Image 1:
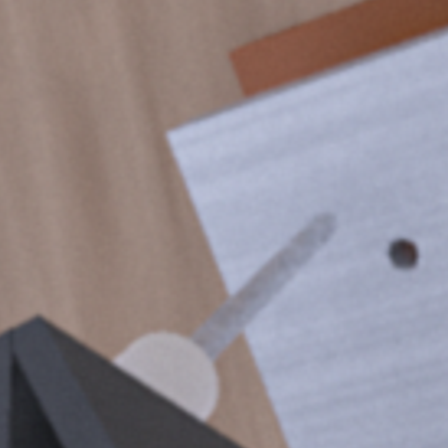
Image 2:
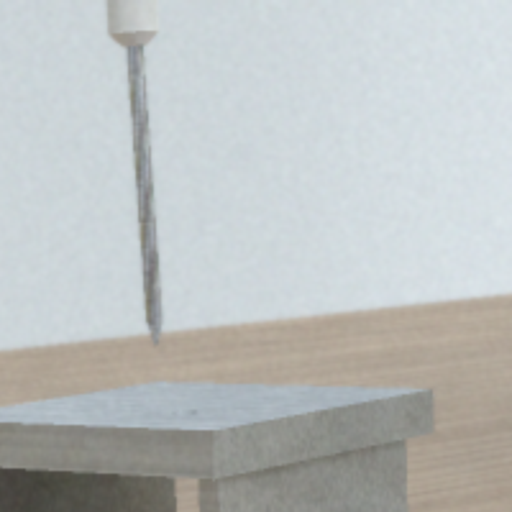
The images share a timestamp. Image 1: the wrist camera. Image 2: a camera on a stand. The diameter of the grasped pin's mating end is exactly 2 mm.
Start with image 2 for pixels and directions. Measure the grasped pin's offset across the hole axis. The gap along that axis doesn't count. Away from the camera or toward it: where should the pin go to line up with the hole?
Away from it

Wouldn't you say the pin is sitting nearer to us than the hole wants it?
Yes

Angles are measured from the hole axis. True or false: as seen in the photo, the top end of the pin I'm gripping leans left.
True

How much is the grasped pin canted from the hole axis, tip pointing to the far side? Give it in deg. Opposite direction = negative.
-1

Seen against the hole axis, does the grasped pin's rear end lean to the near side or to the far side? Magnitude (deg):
far side, 1 degree

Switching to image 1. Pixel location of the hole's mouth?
[402, 255]

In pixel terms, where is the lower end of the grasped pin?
[334, 214]

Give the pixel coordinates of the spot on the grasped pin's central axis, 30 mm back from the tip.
[207, 342]

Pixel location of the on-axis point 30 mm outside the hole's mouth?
[283, 388]

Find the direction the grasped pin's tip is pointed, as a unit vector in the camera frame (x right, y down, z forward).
[0.40, -0.31, 0.87]

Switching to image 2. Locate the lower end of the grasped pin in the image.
[156, 346]

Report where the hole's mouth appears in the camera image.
[185, 412]

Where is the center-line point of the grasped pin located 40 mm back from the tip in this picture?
[131, 7]

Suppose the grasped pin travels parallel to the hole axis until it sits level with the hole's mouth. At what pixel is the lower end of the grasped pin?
[159, 418]

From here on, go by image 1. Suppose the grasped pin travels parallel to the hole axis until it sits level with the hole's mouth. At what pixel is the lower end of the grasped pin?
[366, 185]
